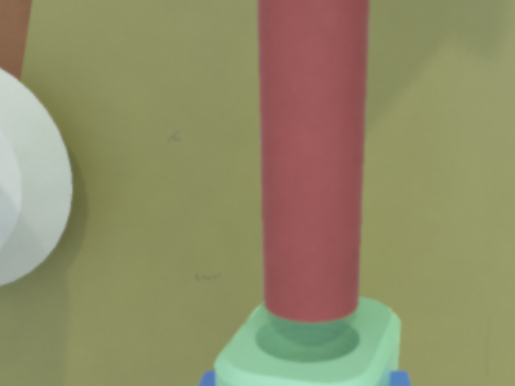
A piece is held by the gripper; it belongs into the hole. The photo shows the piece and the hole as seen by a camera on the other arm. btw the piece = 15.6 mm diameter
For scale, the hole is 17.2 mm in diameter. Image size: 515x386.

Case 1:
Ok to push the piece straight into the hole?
No. Move the piece 3 mm toward the viewer. Then guide it straight in.
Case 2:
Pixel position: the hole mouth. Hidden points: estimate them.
(307, 337)
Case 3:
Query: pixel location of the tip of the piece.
(311, 302)
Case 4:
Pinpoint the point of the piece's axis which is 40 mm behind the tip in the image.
(313, 44)
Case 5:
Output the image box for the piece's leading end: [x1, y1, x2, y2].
[263, 283, 358, 322]
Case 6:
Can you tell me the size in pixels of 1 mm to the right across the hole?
6.1
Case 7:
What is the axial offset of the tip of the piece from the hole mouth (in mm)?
5 mm
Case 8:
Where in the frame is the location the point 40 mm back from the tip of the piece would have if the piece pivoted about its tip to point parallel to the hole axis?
(313, 45)
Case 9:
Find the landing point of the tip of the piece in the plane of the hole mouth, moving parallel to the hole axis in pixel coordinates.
(311, 328)
